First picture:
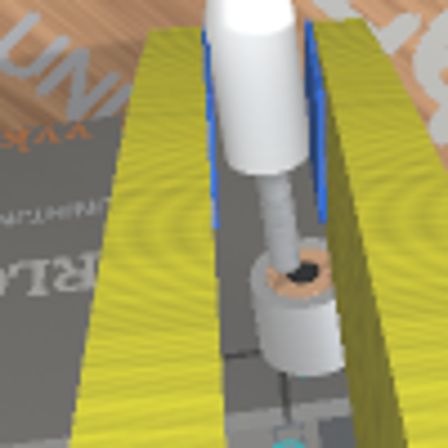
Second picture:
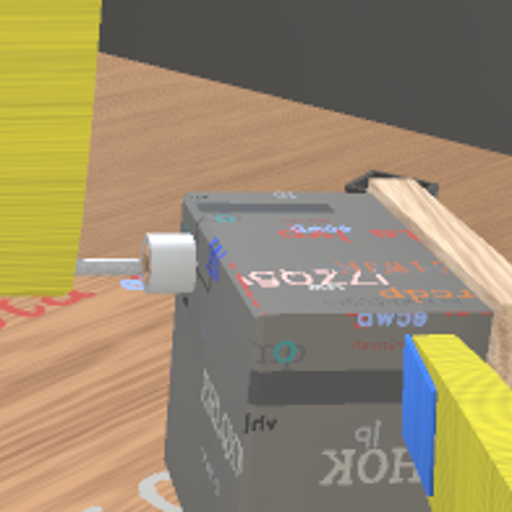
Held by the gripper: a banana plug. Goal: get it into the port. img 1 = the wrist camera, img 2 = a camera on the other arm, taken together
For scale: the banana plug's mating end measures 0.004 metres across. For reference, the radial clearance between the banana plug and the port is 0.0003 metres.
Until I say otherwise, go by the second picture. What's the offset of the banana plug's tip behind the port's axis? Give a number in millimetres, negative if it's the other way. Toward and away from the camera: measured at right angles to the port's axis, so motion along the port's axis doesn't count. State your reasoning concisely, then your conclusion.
The second picture: tip at (141, 266), port at (146, 263)
The first picture: tip at (286, 266), port at (303, 272)
Let g be the gap along the axis, d the offset away from the second picture's camera, and s the offset downward in the second picture
s ≈ 0.6 mm
In the second picture it looks 1.1 mm out along the axis: 0.98 g + 0.18 d = 1.1
In the first picture it looks -2.1 mm across the axis (right is positive): 0.94 d - 0.35 s = -2.1
Solving: g = 1.5 mm, d = -2.0 mm
Final answer: -2.0
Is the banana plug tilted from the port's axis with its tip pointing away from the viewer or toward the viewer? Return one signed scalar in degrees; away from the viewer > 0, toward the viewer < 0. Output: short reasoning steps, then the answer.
If it were straight, the banana plug would be seen about 80° from end-on
It's seen about 80° from end-on
Its rear end leans 80 - 80 = 0°
Final answer: 0
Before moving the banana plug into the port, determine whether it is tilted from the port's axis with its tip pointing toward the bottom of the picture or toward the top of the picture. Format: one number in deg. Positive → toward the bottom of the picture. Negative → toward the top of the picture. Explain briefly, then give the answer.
Tip at (141, 266)
10 mm back along its center line: (99, 266)
If it were straight, that would be at (99, 266)
The difference has a component of 0.0 px toward the bottom of the picture
At about 4.29 px/mm, that's 0.0 / 4.29 = 0.0 mm
Its rear end leans asin(0.0 / 10) = 0° that way
Final answer: 0
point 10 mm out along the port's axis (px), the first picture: (294, 208)
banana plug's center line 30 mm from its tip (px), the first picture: (256, 66)
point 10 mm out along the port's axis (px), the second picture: (104, 263)
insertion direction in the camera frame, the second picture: [0.98, 0.01, 0.19]
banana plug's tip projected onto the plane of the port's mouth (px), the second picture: (147, 266)
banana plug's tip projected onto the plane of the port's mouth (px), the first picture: (287, 275)
